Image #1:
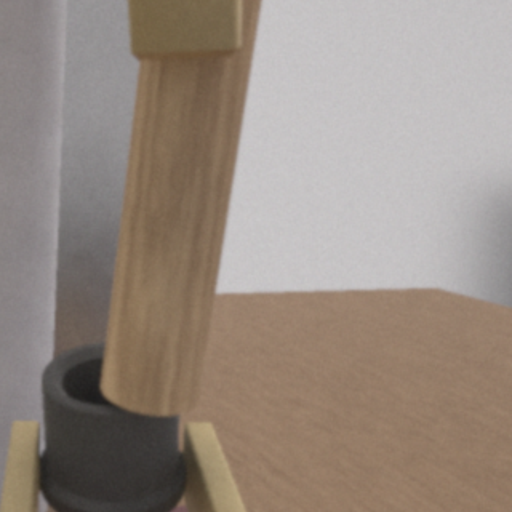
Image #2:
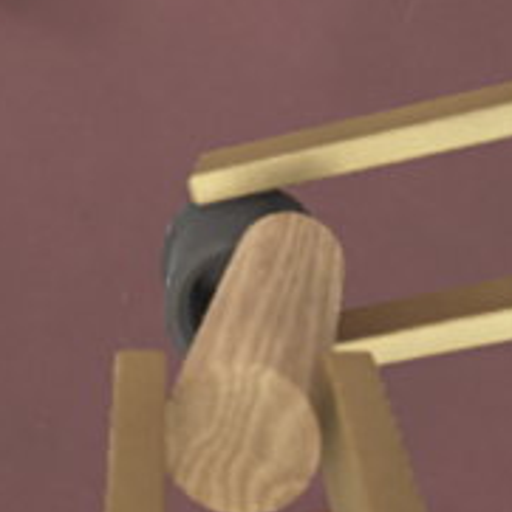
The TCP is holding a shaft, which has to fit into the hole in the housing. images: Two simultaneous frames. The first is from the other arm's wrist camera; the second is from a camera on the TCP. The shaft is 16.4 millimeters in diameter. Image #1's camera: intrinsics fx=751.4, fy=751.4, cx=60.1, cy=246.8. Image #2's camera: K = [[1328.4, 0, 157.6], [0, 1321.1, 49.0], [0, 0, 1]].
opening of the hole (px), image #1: (110, 374)
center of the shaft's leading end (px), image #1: (149, 391)
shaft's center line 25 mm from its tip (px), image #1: (169, 248)
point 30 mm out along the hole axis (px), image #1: (108, 215)
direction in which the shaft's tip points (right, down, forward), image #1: [-0.09, 0.96, 0.27]
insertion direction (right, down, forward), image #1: [0.04, 0.93, 0.35]
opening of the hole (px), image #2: (244, 311)
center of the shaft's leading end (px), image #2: (289, 265)
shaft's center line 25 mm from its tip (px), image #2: (275, 315)
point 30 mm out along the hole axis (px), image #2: (247, 402)
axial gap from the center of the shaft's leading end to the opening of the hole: 1.4 mm
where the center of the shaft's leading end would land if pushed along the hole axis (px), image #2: (288, 261)
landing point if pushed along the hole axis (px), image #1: (149, 399)
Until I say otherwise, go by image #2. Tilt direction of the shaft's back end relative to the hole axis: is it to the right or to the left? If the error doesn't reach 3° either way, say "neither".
left
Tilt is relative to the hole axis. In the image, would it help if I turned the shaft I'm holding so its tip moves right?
No
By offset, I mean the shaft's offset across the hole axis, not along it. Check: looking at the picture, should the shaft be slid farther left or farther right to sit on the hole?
Farther left
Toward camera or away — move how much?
7.7 mm away from the camera.
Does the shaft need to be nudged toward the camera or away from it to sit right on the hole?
Away from it
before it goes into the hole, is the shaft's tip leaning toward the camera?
no
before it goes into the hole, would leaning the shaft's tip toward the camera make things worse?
no
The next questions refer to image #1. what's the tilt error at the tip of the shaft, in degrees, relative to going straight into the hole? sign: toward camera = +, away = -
+6°
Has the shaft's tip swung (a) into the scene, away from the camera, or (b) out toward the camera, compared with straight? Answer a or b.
b
